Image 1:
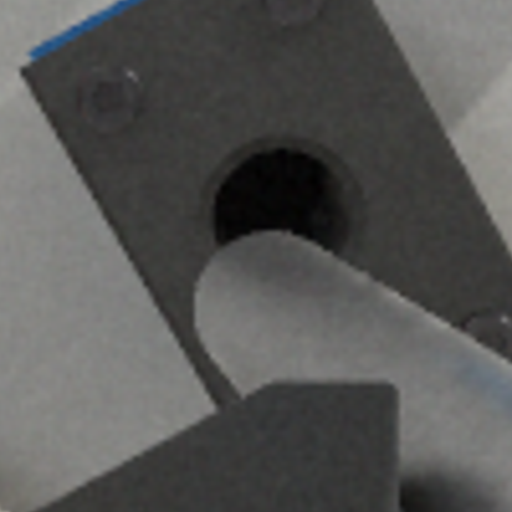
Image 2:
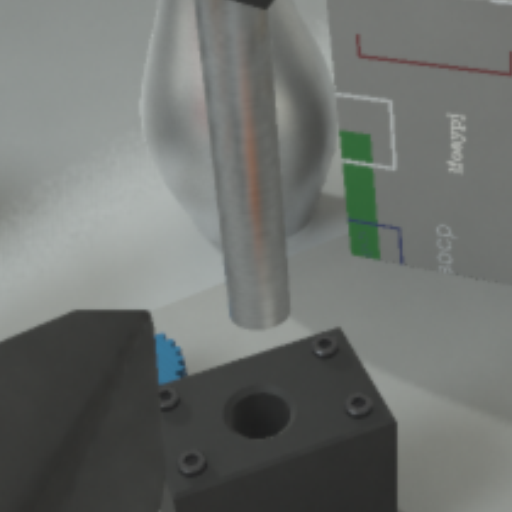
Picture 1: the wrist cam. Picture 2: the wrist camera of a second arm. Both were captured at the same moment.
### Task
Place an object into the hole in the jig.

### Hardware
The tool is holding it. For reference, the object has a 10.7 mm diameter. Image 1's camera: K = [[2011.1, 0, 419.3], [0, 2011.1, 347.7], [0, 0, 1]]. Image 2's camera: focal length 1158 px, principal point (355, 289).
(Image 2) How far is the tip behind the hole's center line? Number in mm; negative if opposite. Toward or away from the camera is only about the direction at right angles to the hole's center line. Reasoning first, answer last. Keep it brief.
Tip at (260, 311), hole at (259, 411)
Gap along the axis ≈ 29.4 mm
Pushed straight in, it lands at (273, 421)
Its miss has a component of 12.4 px toward the viewer
Scale that way ≈ 3.97 px/mm
Offset = 12.4 / 3.97 = 3.1 mm
Answer: -3.1

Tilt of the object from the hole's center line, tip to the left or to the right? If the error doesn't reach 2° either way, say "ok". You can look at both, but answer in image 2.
ok

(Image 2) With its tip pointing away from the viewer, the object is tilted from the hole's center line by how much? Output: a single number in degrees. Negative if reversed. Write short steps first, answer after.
If it were straight, the object would be seen about 46° from end-on
It's seen about 52° from end-on
Its back end leans 52 - 46 = 6° away from the viewer, so its tip points toward the viewer
Answer: -6
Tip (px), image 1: (270, 307)
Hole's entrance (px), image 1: (282, 220)
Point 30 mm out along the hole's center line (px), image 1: (306, 264)
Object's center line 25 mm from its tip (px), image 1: (338, 367)
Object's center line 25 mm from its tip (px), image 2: (248, 187)
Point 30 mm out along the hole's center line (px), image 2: (244, 298)
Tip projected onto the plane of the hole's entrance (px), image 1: (253, 257)
